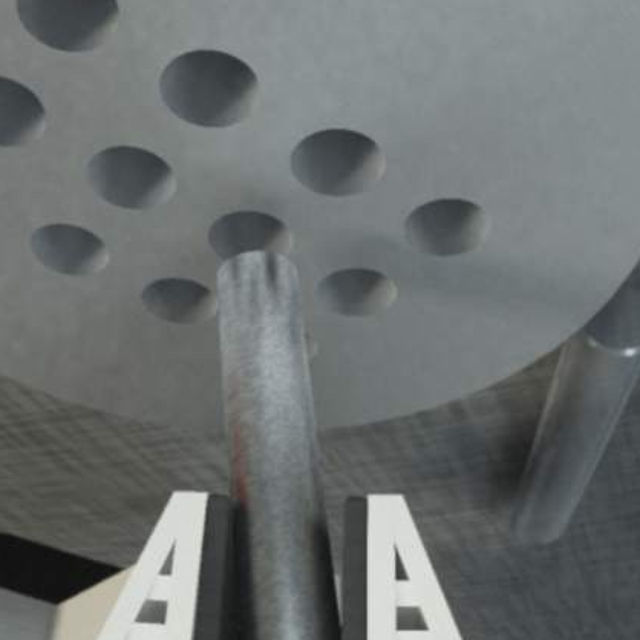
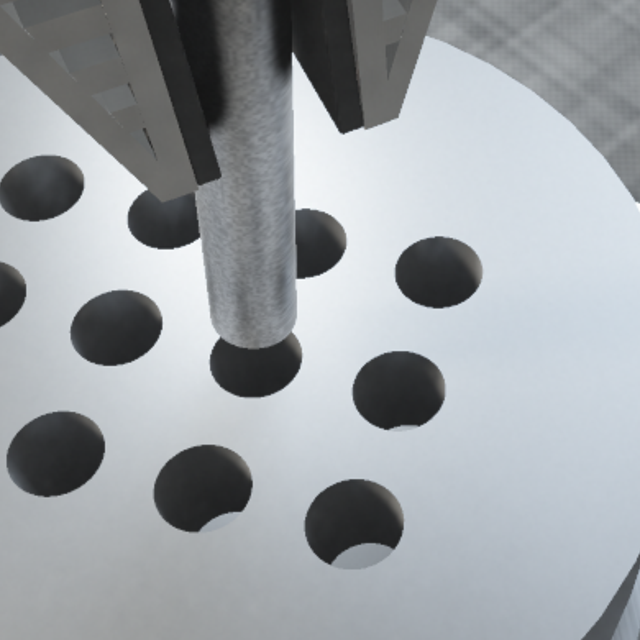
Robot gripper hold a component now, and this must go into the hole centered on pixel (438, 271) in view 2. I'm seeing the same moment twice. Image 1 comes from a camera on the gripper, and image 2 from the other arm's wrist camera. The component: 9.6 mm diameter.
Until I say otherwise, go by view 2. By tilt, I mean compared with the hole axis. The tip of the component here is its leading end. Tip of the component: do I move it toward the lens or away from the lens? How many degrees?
Away from the lens, 2°

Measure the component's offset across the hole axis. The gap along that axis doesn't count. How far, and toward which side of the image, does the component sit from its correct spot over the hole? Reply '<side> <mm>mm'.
left 22.1mm

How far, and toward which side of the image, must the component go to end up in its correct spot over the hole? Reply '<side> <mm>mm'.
right 22.1mm

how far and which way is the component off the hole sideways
22.1 mm left

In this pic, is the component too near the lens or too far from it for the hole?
Too near

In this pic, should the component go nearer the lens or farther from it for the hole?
Farther

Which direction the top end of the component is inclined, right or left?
It is inclined to the right.

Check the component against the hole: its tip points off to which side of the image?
Left
